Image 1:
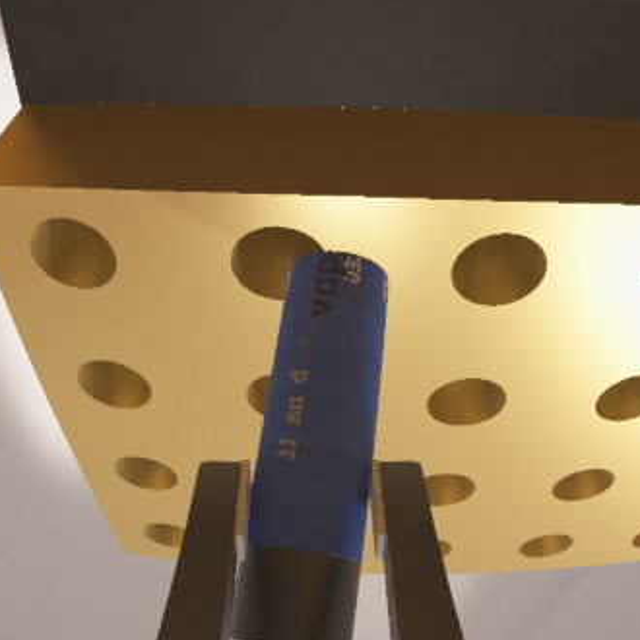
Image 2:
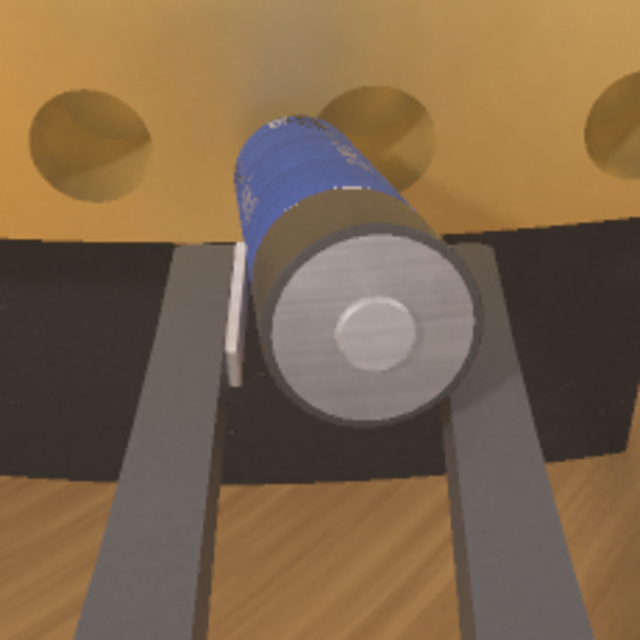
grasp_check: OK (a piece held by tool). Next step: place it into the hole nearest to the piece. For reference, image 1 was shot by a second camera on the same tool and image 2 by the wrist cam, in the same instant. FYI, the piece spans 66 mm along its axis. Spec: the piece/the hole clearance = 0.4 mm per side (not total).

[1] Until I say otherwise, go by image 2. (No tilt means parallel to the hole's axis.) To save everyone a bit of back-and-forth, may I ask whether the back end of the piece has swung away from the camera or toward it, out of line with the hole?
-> Toward

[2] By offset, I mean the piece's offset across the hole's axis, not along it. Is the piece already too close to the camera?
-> No

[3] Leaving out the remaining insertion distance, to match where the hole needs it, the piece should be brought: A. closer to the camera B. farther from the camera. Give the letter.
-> A

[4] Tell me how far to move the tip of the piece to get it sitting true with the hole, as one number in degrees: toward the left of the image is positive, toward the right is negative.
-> -6°

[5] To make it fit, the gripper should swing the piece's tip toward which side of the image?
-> Right
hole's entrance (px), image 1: (279, 265)
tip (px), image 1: (339, 276)
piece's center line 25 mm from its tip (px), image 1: (322, 405)
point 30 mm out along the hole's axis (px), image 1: (262, 390)
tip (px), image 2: (297, 177)
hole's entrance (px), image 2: (373, 144)
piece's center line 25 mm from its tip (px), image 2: (317, 217)
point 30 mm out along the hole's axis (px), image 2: (397, 249)
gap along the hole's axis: 5 mm
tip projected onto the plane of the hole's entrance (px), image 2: (296, 161)
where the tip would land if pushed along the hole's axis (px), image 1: (340, 257)

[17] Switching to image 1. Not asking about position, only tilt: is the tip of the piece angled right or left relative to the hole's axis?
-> right

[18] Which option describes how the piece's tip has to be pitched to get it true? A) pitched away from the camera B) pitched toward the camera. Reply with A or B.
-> A
